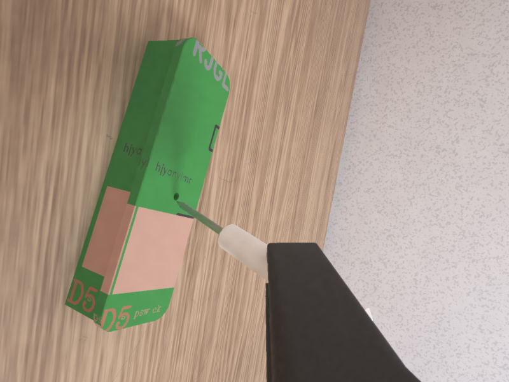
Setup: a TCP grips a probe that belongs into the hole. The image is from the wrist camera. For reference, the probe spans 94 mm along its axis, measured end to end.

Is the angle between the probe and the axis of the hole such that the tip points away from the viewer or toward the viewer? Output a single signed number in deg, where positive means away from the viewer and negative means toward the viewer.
+13

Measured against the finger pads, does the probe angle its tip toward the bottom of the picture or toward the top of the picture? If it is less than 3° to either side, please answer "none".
up

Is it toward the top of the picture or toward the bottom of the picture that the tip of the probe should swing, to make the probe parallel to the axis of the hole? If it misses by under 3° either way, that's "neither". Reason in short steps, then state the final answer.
Tip at [177, 201]
50 mm back along its center line: [252, 252]
If it were straight, that would be at [276, 227]
The difference has a component of 28.8 px toward the bottom of the picture
At about 2.68 px/mm, that's 28.8 / 2.68 = 10.7 mm
Its back end leans asin(10.7 / 50) = 12° that way, so its tip points toward the top of the picture
Final answer: down

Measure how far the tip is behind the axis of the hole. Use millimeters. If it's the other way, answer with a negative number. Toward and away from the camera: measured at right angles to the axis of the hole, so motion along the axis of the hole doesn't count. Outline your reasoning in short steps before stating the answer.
Tip at [177, 201], hole at [176, 196]
Gap along the axis ≈ 2.0 mm
Pushed straight in, it lands at [173, 200]
Its miss has a component of 1.4 px toward the viewer
Scale that way ≈ 1.37 px/mm
Offset = 1.4 / 1.37 = 1.0 mm
Final answer: -1.0

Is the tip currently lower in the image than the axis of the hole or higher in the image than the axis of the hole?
lower

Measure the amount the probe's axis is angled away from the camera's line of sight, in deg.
40°

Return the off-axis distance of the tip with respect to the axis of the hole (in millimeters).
2.5 mm
